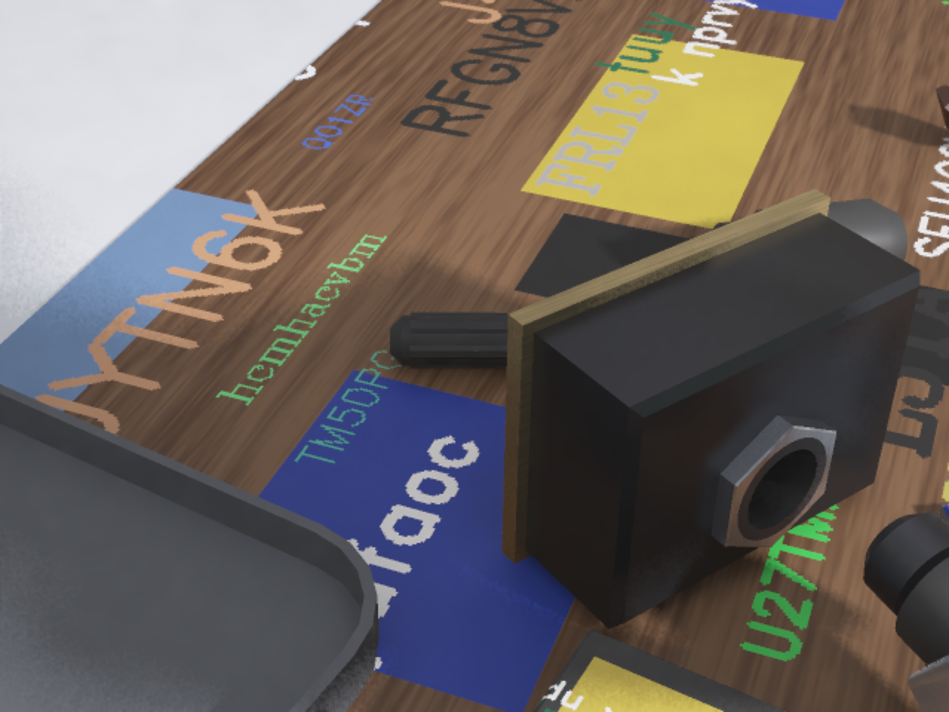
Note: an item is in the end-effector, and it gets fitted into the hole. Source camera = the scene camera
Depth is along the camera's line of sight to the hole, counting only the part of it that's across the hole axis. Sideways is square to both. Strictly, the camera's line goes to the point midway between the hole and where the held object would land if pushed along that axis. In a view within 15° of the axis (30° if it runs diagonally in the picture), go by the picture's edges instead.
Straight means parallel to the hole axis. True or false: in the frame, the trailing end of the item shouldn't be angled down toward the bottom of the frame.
True
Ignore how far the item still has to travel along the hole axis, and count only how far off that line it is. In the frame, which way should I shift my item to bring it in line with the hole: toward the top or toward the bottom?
bottom
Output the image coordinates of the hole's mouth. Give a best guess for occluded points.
(782, 489)
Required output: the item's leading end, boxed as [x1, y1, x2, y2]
[865, 514, 919, 567]
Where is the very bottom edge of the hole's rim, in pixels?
(753, 527)
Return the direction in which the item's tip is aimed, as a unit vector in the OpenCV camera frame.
[-0.49, -0.58, 0.65]
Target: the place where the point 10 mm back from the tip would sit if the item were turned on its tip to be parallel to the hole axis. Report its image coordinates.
(934, 572)
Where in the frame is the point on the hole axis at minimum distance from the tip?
(876, 561)
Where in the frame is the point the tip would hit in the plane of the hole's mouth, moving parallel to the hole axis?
(797, 470)
